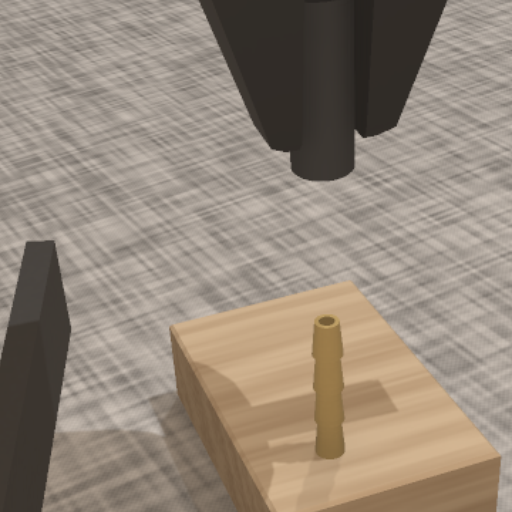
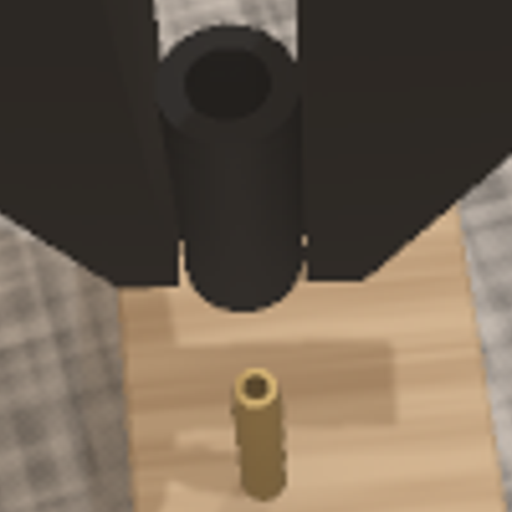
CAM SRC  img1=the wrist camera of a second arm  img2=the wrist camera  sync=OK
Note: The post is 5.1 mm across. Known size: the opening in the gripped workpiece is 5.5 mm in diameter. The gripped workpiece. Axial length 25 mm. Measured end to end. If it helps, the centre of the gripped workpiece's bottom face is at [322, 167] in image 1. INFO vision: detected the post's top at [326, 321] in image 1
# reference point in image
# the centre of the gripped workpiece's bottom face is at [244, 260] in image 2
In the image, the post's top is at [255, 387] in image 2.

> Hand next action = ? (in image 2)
It's lined up and straight, so slide it straight on.
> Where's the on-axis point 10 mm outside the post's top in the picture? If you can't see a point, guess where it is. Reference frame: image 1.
[325, 266]
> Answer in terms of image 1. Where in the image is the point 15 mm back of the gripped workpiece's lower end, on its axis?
[320, 67]
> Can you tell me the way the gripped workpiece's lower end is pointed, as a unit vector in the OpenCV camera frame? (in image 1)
[0.07, 0.82, 0.57]
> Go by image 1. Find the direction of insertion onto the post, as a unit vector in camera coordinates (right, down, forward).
[0.07, 0.82, 0.57]
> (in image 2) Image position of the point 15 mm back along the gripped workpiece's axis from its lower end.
[235, 164]
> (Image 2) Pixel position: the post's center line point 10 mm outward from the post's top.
[251, 344]
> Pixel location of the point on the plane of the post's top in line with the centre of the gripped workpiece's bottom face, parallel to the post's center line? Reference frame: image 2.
[255, 387]
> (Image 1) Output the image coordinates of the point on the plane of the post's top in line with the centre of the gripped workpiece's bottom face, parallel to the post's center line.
[326, 321]
